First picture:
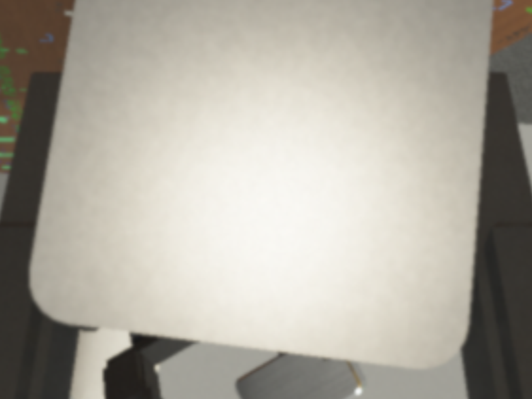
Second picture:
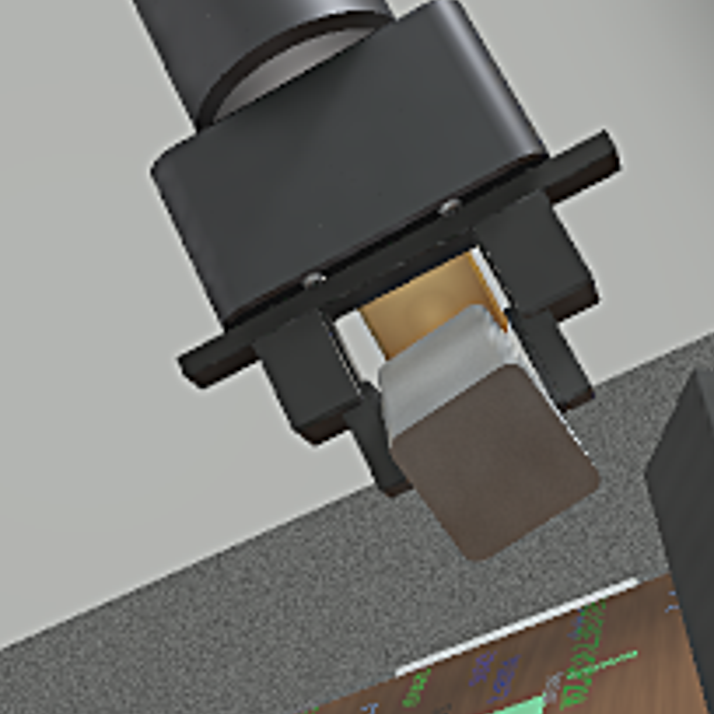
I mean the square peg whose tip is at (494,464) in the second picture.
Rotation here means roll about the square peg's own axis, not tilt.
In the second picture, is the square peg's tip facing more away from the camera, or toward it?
Toward
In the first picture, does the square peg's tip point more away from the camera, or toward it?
Away
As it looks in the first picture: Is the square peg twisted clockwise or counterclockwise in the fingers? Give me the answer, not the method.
Clockwise
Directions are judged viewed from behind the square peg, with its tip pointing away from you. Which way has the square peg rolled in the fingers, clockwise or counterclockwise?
Clockwise
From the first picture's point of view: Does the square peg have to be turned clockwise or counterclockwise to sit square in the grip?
Counterclockwise
